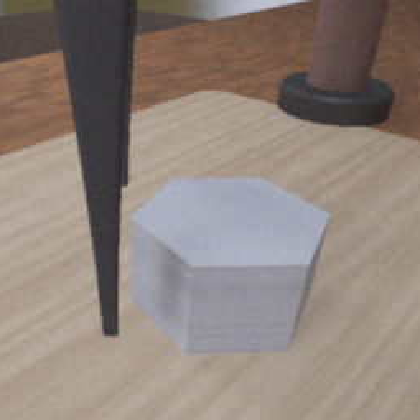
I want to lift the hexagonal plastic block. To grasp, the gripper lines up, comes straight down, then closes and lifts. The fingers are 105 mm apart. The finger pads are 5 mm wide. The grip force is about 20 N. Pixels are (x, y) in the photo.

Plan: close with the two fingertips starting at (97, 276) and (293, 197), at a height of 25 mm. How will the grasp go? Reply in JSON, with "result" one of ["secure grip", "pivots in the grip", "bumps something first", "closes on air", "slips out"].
{"result": "secure grip"}
